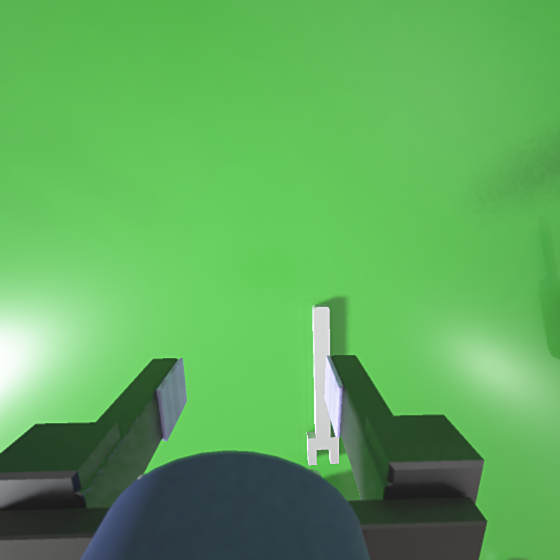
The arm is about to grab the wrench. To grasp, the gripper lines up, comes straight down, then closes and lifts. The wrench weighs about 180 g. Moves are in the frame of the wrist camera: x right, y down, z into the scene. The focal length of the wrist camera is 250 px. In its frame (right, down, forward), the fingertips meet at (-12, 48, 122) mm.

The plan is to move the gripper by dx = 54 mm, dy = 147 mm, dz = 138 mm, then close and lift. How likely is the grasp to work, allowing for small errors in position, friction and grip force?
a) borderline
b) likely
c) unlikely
a

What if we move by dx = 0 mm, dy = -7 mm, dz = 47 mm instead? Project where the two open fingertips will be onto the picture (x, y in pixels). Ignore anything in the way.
(211, 340) and (312, 339)
